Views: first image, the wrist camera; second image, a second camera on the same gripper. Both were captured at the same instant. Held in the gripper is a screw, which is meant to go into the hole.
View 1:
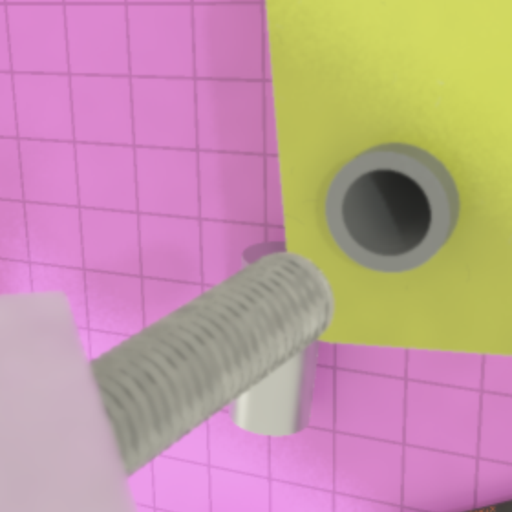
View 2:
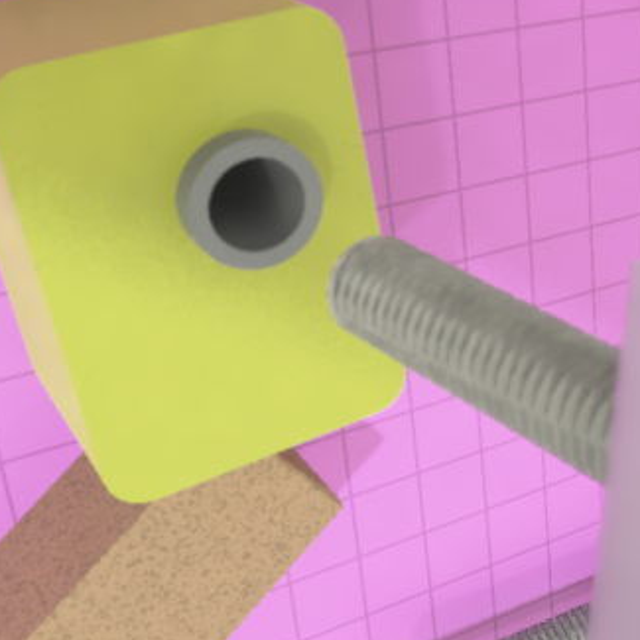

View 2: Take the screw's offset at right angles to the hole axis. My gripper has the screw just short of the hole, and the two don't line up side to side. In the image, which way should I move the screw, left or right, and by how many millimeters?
Left, 1.1 mm
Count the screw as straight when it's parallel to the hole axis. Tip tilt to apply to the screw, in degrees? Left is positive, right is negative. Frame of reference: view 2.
-7°
